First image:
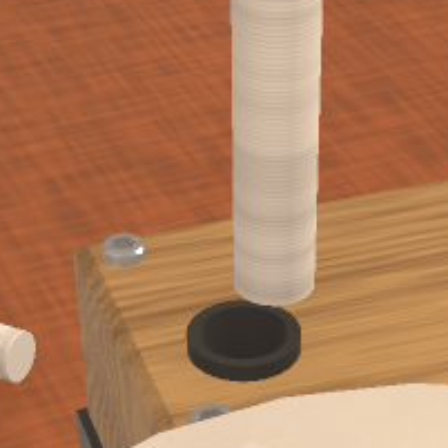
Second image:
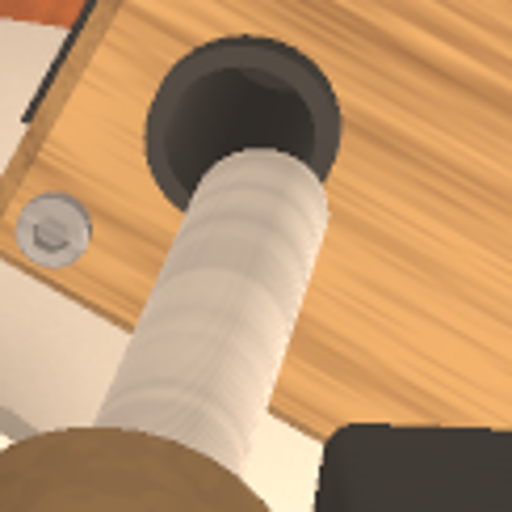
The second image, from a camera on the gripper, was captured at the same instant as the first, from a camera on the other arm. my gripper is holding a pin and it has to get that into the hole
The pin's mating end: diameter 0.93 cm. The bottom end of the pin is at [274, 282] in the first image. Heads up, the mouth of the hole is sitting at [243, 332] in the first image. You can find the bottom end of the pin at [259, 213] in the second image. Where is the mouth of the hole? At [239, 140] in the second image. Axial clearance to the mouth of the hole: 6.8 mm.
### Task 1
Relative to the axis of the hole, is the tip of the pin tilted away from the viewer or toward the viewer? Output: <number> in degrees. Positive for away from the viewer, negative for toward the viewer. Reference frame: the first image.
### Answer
1
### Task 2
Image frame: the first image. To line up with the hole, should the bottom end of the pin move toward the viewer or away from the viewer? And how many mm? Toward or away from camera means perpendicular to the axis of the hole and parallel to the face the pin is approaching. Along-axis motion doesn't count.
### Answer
0.2 mm toward
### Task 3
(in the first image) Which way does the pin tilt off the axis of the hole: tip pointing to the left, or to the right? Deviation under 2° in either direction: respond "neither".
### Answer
neither
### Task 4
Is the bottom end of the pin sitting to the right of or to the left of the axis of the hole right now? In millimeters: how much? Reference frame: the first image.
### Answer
3.6 mm right
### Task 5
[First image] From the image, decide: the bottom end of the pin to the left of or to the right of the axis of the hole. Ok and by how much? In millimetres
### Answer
3.6 mm right
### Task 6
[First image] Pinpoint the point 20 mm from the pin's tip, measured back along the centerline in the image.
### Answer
[275, 126]
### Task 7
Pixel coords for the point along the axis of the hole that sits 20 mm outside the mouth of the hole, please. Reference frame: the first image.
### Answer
[241, 182]
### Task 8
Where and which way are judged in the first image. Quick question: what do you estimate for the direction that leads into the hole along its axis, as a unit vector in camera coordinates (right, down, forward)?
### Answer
[-0.01, 0.73, 0.68]
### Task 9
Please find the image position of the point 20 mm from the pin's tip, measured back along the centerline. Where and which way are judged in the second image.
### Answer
[209, 343]
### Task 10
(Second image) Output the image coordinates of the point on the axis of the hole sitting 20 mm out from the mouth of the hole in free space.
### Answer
[189, 255]
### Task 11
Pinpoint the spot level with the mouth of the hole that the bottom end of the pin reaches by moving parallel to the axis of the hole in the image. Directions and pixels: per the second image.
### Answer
[274, 175]
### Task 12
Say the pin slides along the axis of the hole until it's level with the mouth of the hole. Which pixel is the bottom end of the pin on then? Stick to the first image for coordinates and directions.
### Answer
[274, 331]
